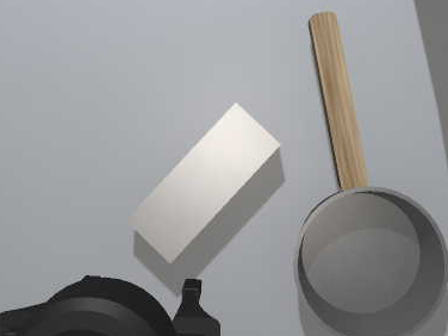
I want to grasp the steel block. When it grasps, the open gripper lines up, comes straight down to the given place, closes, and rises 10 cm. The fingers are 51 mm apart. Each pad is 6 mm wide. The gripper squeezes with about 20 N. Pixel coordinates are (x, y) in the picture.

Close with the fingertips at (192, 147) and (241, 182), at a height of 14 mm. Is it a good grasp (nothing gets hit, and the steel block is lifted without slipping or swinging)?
No.
